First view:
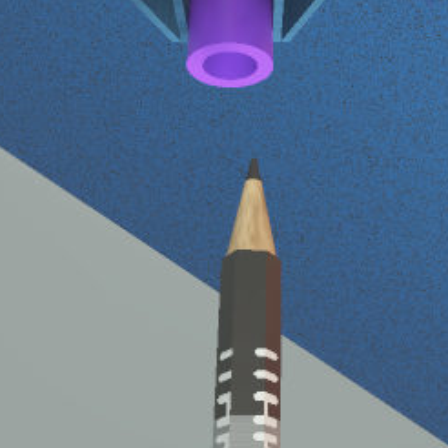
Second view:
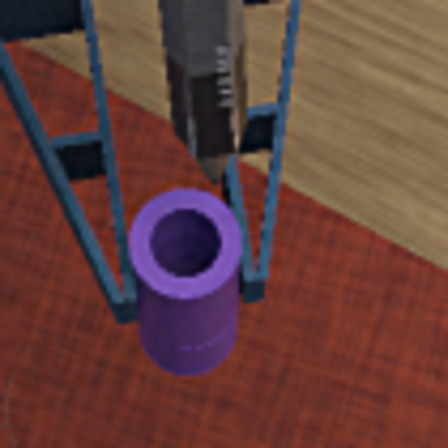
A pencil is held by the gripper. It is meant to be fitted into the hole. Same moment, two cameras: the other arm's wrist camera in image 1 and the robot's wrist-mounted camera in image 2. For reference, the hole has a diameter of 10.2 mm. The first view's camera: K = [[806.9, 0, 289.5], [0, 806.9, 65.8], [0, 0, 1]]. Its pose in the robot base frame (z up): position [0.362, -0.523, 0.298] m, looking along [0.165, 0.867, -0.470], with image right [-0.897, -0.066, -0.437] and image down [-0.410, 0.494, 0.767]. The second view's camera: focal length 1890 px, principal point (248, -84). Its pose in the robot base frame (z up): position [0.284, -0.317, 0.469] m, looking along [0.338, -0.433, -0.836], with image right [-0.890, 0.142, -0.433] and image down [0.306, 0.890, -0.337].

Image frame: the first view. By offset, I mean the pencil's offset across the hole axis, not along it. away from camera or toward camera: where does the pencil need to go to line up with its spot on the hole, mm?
away from camera, 2 mm
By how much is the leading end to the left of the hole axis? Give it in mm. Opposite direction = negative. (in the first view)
-4
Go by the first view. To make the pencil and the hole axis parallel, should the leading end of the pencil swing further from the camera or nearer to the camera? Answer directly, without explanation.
nearer
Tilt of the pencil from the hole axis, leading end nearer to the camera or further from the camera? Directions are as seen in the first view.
further
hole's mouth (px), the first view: (230, 66)
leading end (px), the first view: (253, 159)
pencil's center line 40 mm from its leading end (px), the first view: (247, 409)
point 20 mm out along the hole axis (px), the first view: (228, 166)
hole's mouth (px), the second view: (185, 242)
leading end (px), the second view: (214, 181)
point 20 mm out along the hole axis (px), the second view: (184, 196)
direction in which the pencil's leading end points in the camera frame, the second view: [0.01, 0.51, 0.86]
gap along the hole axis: 19 mm
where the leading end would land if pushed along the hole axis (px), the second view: (213, 227)
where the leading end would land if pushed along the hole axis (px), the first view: (253, 61)
